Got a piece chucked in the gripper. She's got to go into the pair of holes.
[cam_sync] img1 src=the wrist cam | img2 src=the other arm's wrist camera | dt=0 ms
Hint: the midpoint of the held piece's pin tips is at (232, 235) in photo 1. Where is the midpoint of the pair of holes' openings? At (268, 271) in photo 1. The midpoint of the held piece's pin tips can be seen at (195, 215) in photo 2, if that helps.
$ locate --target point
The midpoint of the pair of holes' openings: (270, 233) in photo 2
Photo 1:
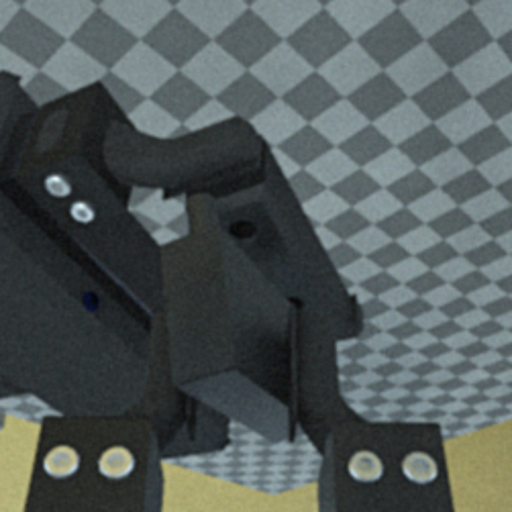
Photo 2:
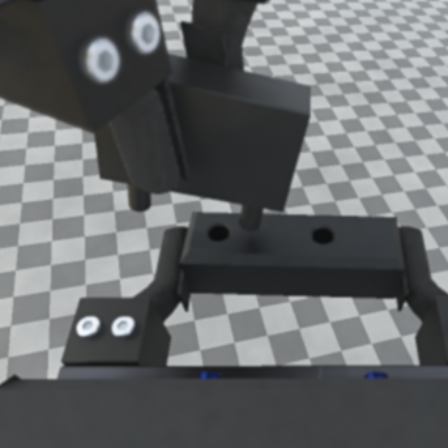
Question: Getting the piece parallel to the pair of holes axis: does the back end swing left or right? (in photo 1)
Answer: left
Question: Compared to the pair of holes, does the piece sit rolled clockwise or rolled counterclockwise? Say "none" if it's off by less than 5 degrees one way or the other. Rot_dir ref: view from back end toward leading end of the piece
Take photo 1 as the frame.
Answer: none
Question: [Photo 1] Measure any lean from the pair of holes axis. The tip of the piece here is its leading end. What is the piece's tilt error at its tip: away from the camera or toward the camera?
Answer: The tip is off by 10.0° toward the camera.
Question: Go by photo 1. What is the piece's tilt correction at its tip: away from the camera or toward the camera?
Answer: The tip needs 10.0° away from the camera.
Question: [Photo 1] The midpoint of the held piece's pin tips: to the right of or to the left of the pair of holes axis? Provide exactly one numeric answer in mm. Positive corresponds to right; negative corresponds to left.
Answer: -7.9
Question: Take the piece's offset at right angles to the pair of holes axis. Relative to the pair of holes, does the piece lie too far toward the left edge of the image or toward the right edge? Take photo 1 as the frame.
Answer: It lies too far toward the left edge.
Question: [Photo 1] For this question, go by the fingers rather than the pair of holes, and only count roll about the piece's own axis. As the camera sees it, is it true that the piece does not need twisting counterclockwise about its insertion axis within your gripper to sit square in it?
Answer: Yes
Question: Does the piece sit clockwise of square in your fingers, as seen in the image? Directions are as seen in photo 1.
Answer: No
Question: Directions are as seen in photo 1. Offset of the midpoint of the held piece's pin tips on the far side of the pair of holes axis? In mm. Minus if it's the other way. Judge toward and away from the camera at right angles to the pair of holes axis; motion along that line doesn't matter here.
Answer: -17.5
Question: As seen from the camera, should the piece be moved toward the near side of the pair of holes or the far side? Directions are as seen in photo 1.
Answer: far
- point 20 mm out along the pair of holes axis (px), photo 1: (269, 342)
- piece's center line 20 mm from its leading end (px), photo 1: (244, 321)
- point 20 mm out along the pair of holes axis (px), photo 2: (267, 175)
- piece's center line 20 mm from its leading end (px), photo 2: (200, 152)
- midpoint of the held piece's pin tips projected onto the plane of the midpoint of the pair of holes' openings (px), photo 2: (199, 230)
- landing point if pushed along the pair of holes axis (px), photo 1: (233, 215)
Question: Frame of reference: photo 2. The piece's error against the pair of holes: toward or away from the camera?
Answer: Away
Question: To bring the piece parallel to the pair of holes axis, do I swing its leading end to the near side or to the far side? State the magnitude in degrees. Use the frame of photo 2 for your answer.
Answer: 0.2 degrees to the far side
